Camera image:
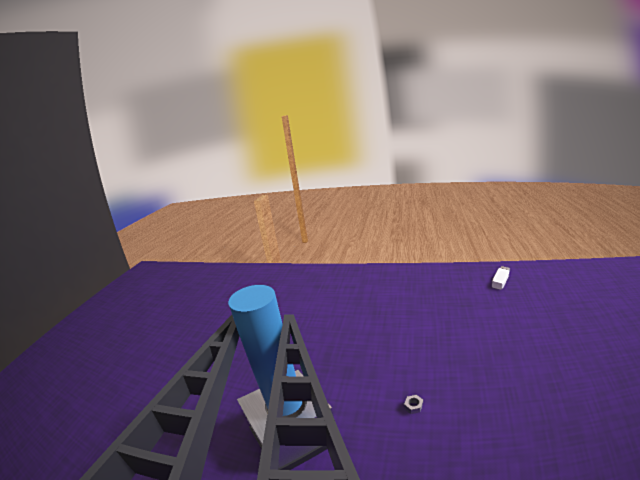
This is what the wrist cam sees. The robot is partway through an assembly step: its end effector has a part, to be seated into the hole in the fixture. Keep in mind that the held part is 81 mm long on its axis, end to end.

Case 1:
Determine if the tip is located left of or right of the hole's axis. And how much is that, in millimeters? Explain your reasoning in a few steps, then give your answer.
Tip at x=284, y=401, hole at x=285, y=403
Gap along the axis ≈ 3.6 mm
Pushed straight in, it lands at x=285, y=404
Its miss has a component of 0.5 px left
Scale that way ≈ 1.55 px/mm
Offset = 0.5 / 1.55 = 0.3 mm
Final answer: Left, 0.3 mm
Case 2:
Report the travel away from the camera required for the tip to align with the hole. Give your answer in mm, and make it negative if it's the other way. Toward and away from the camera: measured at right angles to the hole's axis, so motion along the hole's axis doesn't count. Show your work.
Tip at x=284, y=401, hole at x=285, y=403
Gap along the axis ≈ 3.6 mm
Pushed straight in, it lands at x=285, y=404
Its miss has a component of 0.9 px towards the camera
Scale that way ≈ 1.17 px/mm
Offset = 0.9 / 1.17 = 0.8 mm
Final answer: 0.8
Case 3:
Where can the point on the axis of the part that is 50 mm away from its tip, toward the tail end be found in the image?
x=265, y=344
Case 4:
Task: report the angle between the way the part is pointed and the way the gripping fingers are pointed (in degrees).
89°
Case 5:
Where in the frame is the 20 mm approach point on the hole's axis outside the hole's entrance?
x=278, y=384
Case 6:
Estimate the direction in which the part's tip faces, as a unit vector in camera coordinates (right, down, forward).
[0.14, 0.91, 0.39]
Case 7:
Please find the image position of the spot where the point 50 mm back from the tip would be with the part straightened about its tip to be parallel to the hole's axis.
x=265, y=344
